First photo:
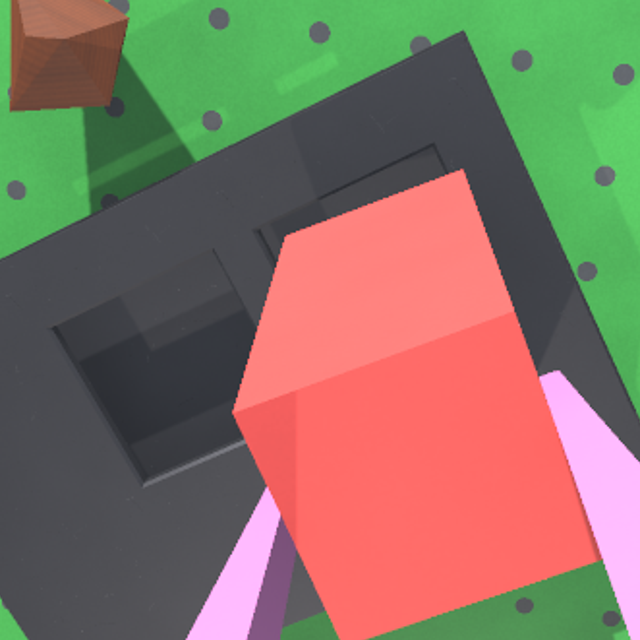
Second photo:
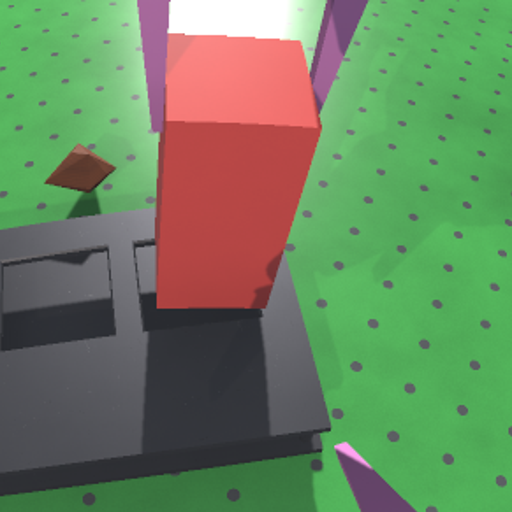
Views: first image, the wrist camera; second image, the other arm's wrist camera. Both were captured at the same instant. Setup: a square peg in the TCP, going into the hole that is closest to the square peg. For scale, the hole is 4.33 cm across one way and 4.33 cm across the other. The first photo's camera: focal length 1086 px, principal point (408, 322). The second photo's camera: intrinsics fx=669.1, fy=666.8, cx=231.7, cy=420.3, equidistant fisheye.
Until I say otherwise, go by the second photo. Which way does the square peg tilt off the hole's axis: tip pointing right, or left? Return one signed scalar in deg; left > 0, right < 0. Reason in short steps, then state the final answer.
Tip at (208, 263)
50 mm back along its center line: (223, 171)
If it were straight, that would be at (210, 165)
The difference has a component of 12.8 px right
At about 3.2 px/mm, that's 12.8 / 3.2 = 4.0 mm
Its tail end leans asin(4.0 / 50) = 5° that way, so its tip points left
Answer: 5
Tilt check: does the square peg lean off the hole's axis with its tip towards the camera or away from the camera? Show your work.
If it were straight, the square peg would be seen about 39° from end-on
It's seen about 36° from end-on
Its tail end leans 39 - 36 = 3° towards the camera, so its tip points away from the camera
Answer: Away
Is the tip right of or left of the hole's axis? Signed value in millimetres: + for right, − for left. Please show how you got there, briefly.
Tip at (208, 263), hole at (195, 277)
Gap along the axis ≈ 9.7 mm
Pushed straight in, it lands at (208, 279)
Its miss has a component of 13.3 px right
Scale that way ≈ 2.6 px/mm
Offset = 13.3 / 2.6 = 5.1 mm
Answer: 5.1
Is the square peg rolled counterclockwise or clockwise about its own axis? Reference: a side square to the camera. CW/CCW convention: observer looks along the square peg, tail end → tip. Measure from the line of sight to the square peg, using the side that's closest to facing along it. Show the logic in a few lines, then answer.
Across its tip, its midline runs from (155, 263) to (260, 264)
Square to the camera, that would run from (156, 256) to (260, 271)
So it's rolled about 10° counterclockwise
Answer: Counterclockwise
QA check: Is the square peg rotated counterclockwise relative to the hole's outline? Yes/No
No
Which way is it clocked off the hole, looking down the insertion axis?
Clockwise
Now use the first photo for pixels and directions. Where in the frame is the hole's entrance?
(386, 277)
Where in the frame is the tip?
(406, 287)
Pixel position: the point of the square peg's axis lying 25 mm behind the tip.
(410, 327)
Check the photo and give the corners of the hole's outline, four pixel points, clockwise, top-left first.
(256, 231), (432, 147), (515, 322), (344, 397)
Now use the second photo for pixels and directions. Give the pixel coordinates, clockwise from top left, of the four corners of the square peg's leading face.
(155, 222), (256, 224), (265, 308), (156, 308)
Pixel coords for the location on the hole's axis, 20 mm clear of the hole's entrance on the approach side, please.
(194, 243)
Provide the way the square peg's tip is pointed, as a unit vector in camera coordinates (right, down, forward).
[-0.12, 0.38, 0.92]
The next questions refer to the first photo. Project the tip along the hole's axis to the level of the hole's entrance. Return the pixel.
(409, 275)
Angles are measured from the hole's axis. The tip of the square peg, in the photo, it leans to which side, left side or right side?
left
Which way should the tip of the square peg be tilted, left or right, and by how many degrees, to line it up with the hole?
Right, 6 degrees
